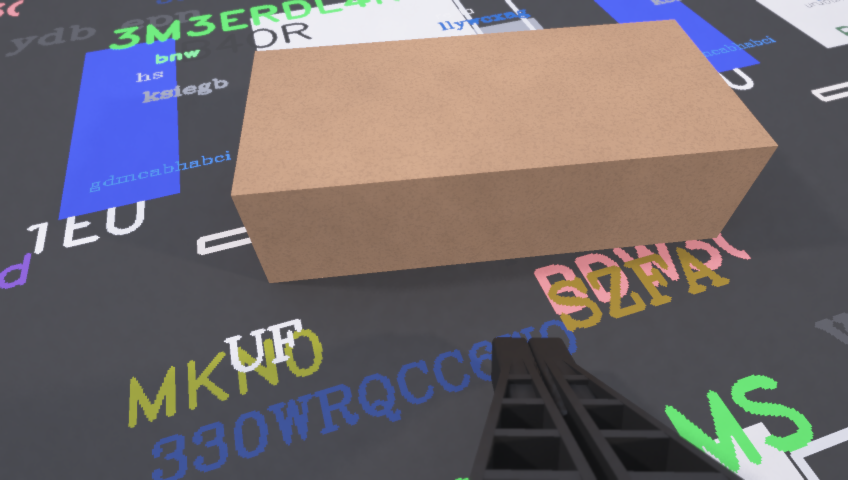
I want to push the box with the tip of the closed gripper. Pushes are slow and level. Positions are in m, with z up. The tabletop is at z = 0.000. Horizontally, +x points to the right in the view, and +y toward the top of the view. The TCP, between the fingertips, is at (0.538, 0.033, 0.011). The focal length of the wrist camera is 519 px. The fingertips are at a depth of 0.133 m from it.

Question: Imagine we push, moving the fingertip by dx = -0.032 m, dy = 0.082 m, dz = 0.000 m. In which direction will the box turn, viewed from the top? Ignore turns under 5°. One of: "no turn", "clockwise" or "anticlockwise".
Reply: clockwise
